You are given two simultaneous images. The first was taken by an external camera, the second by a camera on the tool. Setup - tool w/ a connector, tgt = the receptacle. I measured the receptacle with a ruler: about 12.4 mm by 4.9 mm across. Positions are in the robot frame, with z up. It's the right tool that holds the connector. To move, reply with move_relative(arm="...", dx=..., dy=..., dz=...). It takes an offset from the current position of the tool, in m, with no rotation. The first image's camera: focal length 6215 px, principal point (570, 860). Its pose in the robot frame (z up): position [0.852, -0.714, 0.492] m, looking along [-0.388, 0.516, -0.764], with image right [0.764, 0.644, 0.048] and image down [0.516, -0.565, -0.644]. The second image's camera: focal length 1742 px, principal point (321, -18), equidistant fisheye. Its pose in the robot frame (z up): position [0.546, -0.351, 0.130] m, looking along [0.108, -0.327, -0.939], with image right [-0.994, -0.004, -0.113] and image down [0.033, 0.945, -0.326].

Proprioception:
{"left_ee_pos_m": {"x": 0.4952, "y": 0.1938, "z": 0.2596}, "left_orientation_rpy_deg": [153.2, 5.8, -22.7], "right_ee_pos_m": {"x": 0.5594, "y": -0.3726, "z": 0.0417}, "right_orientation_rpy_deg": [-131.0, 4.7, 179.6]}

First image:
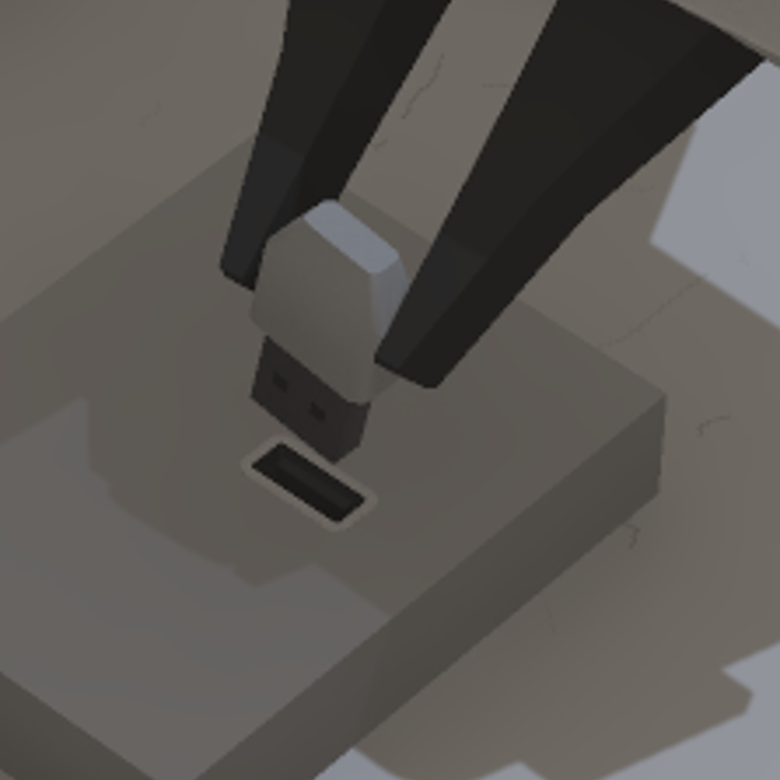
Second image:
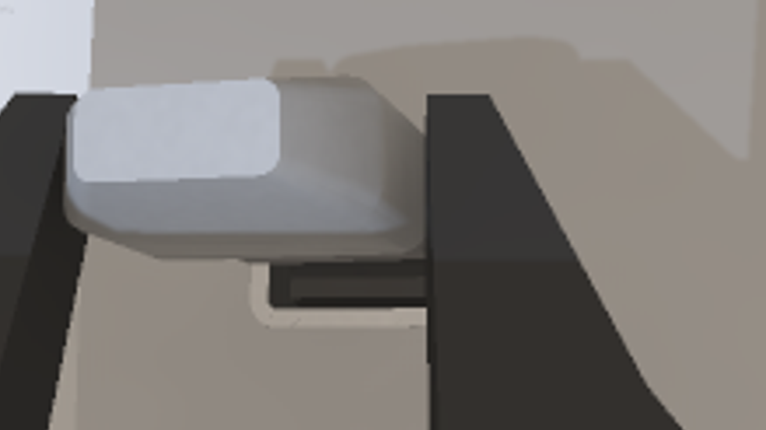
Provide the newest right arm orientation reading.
[-131.0, 4.7, 179.6]

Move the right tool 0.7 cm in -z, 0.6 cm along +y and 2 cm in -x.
move_relative(arm="right", dx=-0.0200, dy=0.0060, dz=-0.0070)
